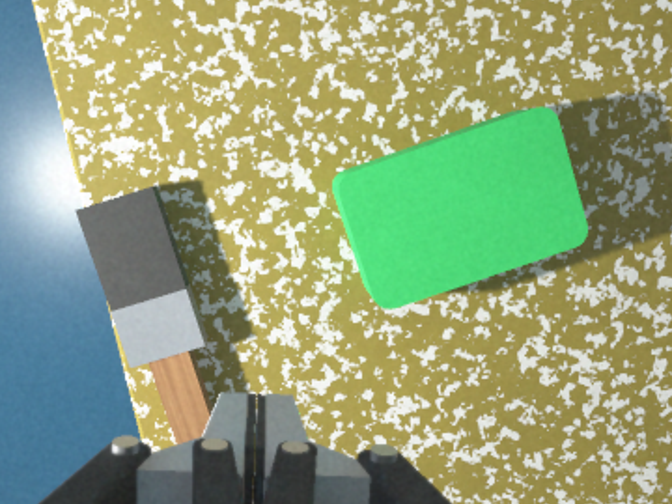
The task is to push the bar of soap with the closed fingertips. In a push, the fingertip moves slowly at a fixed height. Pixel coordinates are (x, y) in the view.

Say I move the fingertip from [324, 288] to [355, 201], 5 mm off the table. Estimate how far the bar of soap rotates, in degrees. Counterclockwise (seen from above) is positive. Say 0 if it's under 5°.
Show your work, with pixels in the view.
In the view, it goes mostly up.
The center of mass is at [454, 207]. Projected to the push's height, it's at [449, 206].
The push's line passes left of the center of mass.
Pushing up, left of the center of mass, turns it clockwise.
Answer: -22
